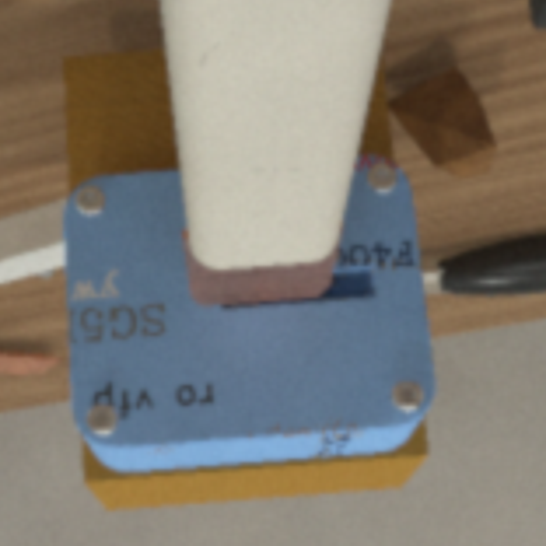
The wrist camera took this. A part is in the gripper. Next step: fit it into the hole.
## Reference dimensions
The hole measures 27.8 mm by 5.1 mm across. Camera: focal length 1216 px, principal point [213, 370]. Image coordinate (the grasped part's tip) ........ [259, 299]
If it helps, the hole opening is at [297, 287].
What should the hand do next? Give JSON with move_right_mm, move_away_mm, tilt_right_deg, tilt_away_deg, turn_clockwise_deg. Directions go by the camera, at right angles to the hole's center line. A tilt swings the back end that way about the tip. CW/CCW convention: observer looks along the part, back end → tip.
{"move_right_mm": 6.8, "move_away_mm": 3.0, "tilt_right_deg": 0, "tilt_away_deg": 0, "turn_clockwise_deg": 0}
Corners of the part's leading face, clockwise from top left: [201, 301], [316, 292], [317, 297], [201, 306]
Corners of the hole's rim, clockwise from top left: [220, 280], [372, 268], [375, 294], [223, 306]
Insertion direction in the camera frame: [0.02, 0.24, 0.97]
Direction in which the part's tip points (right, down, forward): [0.02, 0.24, 0.97]
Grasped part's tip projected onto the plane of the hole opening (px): [259, 299]
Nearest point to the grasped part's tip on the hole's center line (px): [297, 287]
